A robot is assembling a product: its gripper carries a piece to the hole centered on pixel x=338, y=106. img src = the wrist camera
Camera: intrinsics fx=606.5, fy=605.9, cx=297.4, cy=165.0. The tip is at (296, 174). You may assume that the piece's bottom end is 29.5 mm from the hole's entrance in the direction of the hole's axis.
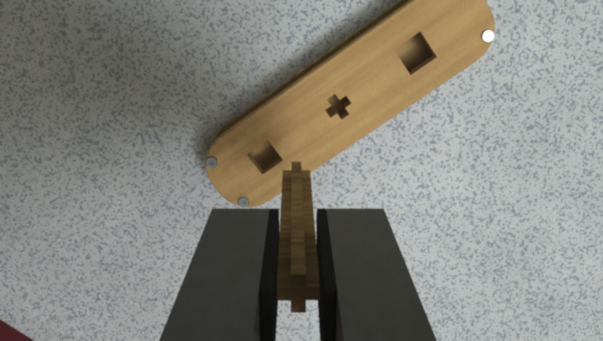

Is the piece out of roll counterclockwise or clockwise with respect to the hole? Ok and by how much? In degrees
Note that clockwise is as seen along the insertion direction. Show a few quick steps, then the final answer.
Across its tip, its midline runs from (282, 174) to (309, 174)
Matched to the hole, that would run from (285, 181) to (307, 166)
So it's rolled about 36° clockwise
So: clockwise, 36°

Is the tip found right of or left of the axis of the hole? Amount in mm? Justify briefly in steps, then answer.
Tip at (296, 174), hole at (338, 106)
Gap along the axis ≈ 29.5 mm
Pushed straight in, it lands at (296, 148)
Its miss has a component of 41.3 px left
Scale that way ≈ 2.78 px/mm
Offset = 41.3 / 2.78 = 14.9 mm
So: left, 14.9 mm

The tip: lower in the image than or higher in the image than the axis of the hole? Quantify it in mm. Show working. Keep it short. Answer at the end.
Tip at (296, 174), hole at (338, 106)
Gap along the axis ≈ 29.5 mm
Pushed straight in, it lands at (296, 148)
Its miss has a component of 41.8 px down in the image
Scale that way ≈ 2.7 px/mm
Offset = 41.8 / 2.7 = 15.5 mm
So: lower, 15.5 mm

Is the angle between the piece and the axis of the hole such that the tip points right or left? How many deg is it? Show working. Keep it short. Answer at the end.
Tip at (296, 174)
50 mm back along its center line: (297, 242)
If it were straight, that would be at (296, 241)
The difference has a component of 1.5 px right
At about 4.2 px/mm, that's 1.5 / 4.2 = 0.4 mm
Its rear end leans asin(0.4 / 50) = 0° that way
So: 0°

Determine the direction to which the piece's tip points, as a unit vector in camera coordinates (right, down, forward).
[-0.01, -0.31, 0.95]

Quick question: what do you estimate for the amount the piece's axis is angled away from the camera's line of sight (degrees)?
19°

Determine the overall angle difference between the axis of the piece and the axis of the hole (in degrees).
0°
